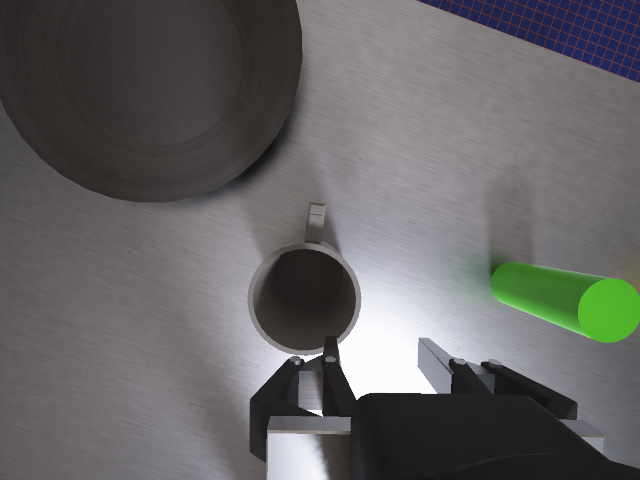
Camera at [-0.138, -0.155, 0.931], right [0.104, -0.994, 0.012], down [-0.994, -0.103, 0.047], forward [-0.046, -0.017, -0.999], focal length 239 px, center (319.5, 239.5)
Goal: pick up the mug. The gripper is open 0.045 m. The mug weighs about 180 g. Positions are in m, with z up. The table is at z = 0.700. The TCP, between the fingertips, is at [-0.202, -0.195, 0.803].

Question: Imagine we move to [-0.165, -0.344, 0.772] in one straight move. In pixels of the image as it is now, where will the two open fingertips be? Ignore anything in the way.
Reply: [555, 297] and [620, 298]

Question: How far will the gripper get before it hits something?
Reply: About 0.122 m

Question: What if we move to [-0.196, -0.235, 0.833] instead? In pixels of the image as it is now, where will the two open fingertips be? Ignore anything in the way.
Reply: [436, 384] and [540, 385]

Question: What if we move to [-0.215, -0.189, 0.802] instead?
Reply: [322, 372] and [403, 373]

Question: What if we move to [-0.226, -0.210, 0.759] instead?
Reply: [347, 354] and [408, 355]

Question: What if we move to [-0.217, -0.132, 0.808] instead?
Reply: [213, 374] and [299, 375]
